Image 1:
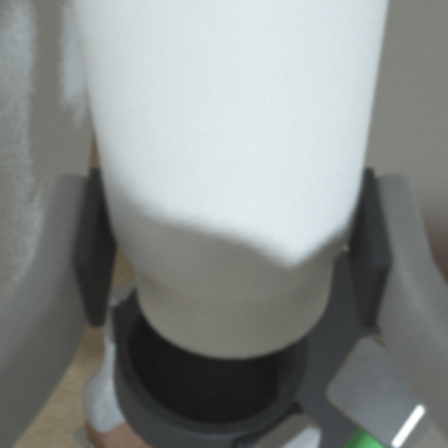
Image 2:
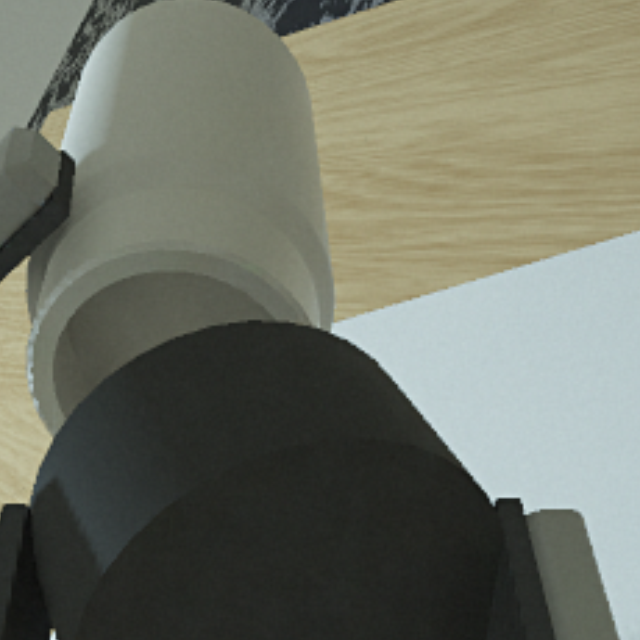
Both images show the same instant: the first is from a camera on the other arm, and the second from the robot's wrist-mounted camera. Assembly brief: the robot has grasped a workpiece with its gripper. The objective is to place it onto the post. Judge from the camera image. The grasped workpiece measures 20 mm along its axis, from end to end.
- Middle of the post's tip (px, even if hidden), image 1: x=233, y=282
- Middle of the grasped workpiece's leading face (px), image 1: x=213, y=339
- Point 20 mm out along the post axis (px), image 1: x=234, y=352
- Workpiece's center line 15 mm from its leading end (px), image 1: x=203, y=366
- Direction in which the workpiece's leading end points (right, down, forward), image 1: [0.17, -0.53, -0.83]
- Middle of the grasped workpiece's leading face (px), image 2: x=230, y=505
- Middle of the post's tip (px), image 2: x=175, y=384
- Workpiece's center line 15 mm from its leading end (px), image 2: x=281, y=601
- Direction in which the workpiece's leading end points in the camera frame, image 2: [-0.33, -0.64, 0.69]
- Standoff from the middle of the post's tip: 21.7 mm
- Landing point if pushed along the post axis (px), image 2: x=231, y=384
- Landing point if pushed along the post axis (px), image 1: x=210, y=263
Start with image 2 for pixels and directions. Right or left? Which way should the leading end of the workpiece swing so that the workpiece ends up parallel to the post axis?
Right
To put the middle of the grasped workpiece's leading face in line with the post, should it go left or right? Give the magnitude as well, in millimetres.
Left, 6.2 mm
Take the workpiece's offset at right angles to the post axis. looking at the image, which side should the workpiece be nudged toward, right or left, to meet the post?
left
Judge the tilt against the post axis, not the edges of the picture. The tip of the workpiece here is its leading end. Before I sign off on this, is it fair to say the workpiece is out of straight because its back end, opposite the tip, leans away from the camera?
No
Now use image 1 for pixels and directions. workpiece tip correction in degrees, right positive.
-10.0
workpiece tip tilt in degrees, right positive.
10.0
